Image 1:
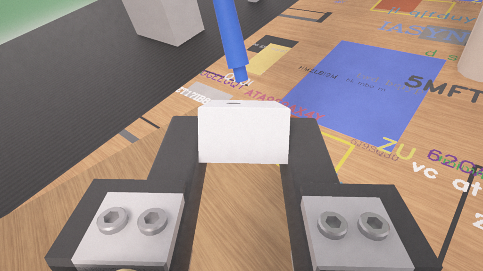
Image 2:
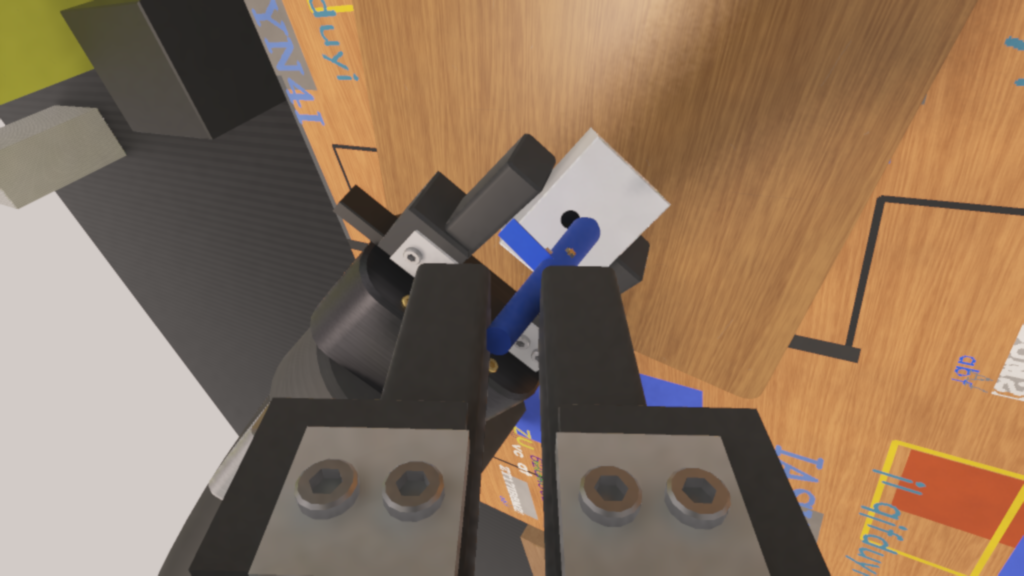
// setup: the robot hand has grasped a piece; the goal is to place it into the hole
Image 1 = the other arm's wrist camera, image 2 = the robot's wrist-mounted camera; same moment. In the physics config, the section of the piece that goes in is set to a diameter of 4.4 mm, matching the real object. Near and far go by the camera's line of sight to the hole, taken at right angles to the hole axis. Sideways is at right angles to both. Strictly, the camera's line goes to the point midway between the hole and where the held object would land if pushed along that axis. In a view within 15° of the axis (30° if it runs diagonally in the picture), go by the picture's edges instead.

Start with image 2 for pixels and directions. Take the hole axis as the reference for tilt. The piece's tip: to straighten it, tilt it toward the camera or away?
Toward, by 7°.
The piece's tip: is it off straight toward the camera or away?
Away, by 7°.
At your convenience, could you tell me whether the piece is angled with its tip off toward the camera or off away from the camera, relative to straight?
Away
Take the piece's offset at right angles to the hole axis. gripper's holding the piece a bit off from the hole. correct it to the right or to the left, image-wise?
to the left
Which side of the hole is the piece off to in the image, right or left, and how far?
Right, 4 mm
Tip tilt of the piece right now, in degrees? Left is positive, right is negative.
-17°
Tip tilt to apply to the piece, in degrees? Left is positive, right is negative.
+17°
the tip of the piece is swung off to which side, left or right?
right
